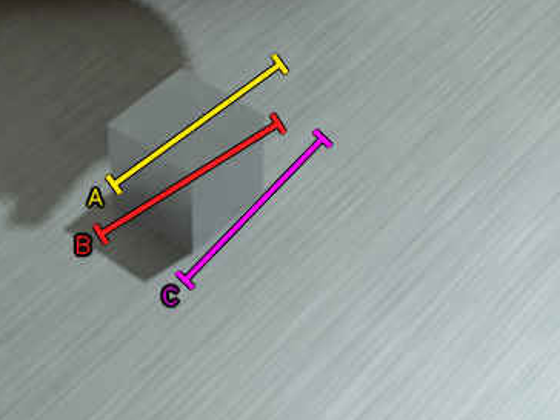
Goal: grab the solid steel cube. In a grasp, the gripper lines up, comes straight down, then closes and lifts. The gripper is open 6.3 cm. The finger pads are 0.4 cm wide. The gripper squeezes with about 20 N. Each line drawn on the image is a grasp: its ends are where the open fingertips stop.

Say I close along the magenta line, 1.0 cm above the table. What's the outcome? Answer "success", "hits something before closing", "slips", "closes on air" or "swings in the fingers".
closes on air
